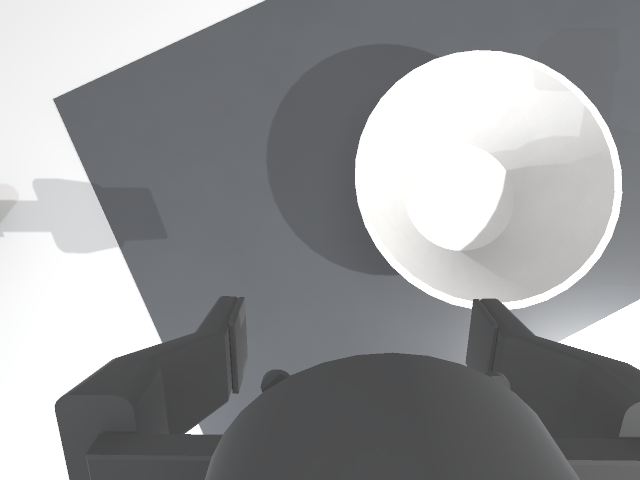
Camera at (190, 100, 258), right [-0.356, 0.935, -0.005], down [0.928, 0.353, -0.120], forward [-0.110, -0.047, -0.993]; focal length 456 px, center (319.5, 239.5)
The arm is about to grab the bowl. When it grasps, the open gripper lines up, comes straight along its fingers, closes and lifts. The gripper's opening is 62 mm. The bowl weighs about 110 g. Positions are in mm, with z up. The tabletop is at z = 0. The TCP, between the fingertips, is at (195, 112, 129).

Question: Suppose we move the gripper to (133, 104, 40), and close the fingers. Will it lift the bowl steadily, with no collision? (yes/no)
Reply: no
